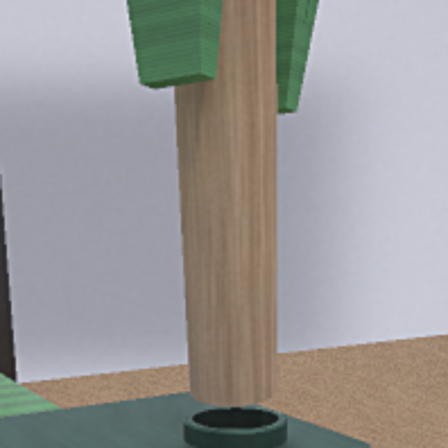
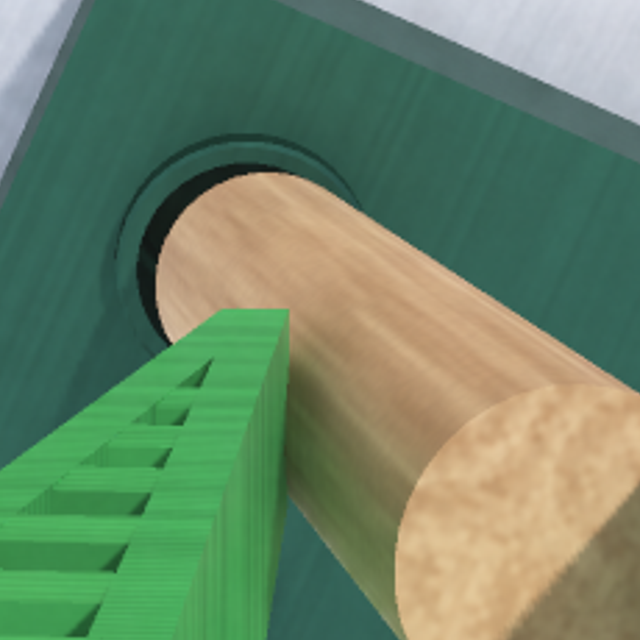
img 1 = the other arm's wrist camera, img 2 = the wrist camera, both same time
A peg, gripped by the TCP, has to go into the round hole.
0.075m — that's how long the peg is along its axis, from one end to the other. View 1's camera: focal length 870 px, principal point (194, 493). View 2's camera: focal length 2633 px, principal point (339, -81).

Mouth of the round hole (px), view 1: (235, 418)
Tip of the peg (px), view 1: (233, 390)
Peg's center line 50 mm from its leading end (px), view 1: (225, 92)
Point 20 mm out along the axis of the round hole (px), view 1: (235, 310)
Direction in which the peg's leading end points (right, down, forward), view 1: [0.05, 0.89, 0.46]
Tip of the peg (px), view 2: (265, 282)
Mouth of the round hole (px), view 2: (246, 270)
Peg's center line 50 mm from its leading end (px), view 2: (431, 435)
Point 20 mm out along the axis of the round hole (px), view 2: (256, 336)
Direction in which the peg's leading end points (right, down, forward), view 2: [-0.21, -0.03, 0.98]
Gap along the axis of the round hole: 5.6 mm
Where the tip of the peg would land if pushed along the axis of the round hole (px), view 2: (261, 265)
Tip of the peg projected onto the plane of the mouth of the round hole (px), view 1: (233, 419)
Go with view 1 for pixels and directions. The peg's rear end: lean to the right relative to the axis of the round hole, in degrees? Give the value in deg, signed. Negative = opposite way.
-2
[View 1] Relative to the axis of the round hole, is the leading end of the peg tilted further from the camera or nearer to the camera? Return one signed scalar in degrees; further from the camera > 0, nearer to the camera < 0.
9
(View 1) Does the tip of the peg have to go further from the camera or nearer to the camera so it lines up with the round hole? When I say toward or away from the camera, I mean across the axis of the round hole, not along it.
Further
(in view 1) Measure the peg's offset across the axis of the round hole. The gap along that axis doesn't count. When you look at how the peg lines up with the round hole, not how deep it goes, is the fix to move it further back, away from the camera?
Yes
